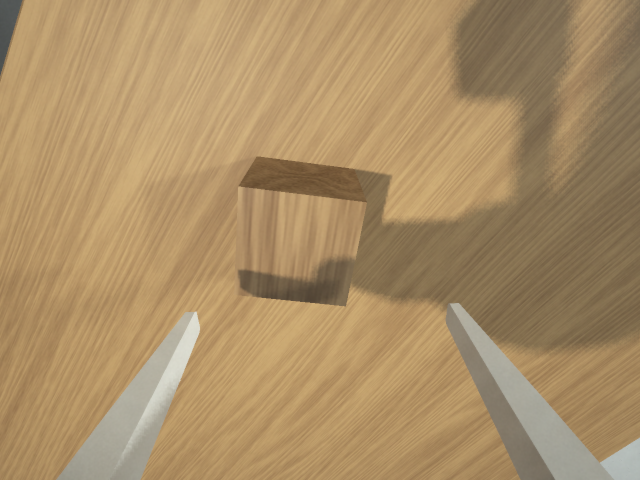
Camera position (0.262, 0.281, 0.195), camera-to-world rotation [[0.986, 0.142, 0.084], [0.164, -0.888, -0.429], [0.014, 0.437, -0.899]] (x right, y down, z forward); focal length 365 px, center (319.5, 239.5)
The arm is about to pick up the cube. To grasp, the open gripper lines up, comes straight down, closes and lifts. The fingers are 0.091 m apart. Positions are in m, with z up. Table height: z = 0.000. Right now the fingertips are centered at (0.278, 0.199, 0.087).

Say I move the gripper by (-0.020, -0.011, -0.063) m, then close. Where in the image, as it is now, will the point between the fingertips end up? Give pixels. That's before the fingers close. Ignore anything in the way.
(279, 254)

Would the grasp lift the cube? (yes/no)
yes

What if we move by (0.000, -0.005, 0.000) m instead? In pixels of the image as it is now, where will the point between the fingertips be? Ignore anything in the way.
(320, 326)

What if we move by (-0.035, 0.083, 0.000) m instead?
(243, 44)

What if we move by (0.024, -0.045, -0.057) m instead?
(348, 320)

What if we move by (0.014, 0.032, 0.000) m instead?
(379, 244)

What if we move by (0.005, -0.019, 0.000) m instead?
(328, 356)

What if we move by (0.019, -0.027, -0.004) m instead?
(356, 369)
